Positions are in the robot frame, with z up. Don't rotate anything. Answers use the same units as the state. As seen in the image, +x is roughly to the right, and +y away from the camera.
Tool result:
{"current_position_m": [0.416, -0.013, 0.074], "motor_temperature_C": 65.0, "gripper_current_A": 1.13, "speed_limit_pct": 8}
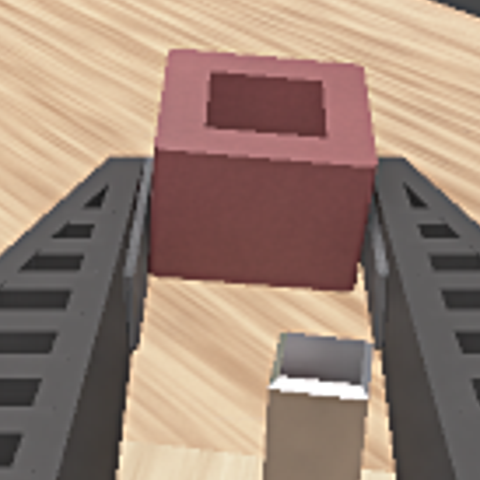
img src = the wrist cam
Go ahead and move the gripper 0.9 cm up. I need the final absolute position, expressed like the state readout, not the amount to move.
[0.416, -0.013, 0.083]

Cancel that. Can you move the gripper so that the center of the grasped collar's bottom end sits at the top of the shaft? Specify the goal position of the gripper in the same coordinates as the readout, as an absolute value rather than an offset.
[0.426, -0.023, 0.063]
